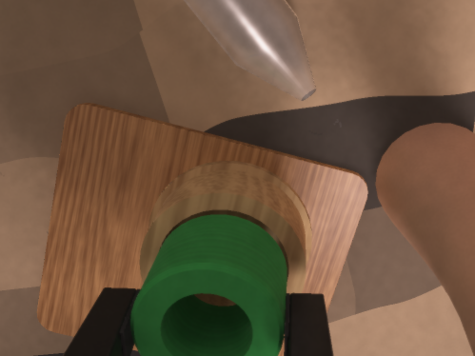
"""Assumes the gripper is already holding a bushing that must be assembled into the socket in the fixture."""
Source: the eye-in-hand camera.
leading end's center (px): [221, 273]
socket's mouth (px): [223, 269]
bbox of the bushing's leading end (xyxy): [156, 214, 286, 327]
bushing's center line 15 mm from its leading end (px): [213, 307]
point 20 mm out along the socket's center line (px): [212, 314]
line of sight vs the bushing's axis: 34°
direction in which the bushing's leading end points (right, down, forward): [0.01, -0.33, 0.95]
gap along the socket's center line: 2.6 mm
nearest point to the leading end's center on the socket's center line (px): [221, 274]
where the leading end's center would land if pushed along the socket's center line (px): [223, 268]

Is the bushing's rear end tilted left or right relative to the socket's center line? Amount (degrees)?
0°

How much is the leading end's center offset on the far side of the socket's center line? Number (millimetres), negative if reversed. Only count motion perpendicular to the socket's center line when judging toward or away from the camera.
-0.4
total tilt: 1°
